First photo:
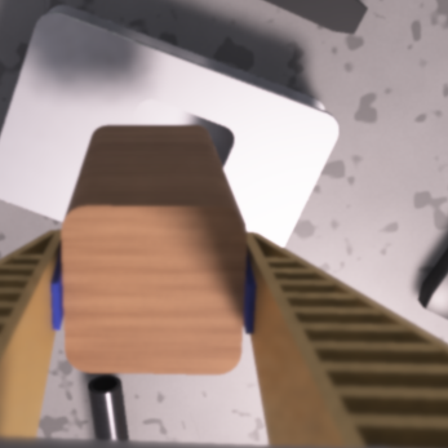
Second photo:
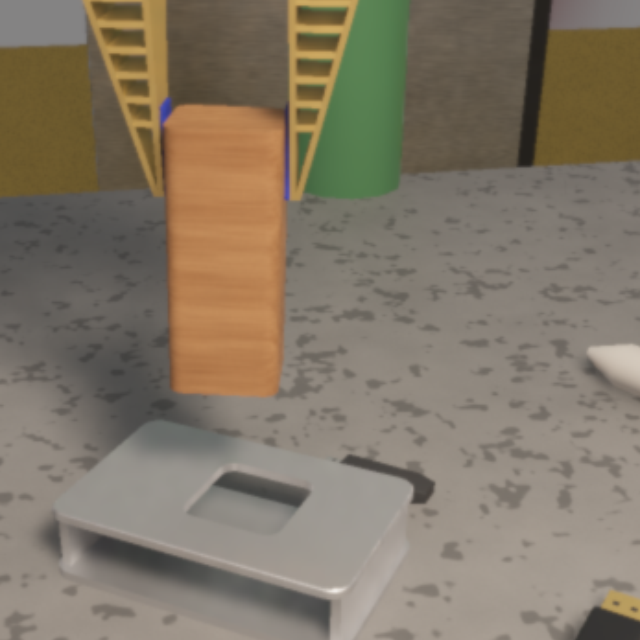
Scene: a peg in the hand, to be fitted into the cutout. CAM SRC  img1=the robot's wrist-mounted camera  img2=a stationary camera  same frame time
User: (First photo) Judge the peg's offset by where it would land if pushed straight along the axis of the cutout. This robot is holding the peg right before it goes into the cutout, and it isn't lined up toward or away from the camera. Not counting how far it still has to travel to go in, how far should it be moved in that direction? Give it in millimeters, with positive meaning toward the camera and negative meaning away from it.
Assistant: -5.6 mm
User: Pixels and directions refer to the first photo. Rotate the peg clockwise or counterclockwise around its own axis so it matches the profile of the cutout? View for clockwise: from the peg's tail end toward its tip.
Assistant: clockwise
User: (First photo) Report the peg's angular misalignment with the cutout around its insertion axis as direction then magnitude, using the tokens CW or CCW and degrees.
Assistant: CCW 21
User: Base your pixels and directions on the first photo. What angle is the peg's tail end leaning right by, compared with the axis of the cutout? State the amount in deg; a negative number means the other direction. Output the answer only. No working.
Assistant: 1
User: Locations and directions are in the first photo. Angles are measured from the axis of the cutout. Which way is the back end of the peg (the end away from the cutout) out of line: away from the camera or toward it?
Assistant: Toward it
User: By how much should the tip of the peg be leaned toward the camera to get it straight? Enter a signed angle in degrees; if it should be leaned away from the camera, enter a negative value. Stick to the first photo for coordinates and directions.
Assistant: 3°
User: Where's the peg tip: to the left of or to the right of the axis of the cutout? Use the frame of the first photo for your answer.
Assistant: left
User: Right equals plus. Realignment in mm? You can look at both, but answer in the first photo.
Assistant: 6.0 mm
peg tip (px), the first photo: (150, 183)
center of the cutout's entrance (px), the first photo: (171, 161)
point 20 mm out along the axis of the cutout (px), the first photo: (172, 181)
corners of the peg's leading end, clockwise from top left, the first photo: (90, 124), (211, 124), (208, 239), (91, 238)
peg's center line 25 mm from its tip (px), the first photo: (150, 211)
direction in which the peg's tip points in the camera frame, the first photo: [0.08, -0.30, 0.95]
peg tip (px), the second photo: (228, 372)
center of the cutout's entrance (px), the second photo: (249, 497)
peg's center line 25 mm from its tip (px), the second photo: (228, 290)
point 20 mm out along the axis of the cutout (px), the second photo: (249, 439)
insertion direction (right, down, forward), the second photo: [-0.01, 0.88, 0.48]
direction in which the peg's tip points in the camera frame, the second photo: [-0.03, 0.90, 0.43]
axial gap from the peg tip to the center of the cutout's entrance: 38.9 mm
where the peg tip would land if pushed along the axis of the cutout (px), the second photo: (231, 486)
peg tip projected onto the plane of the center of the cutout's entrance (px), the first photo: (150, 143)
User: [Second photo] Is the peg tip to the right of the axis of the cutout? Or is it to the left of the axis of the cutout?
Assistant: left
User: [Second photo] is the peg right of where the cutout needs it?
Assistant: no
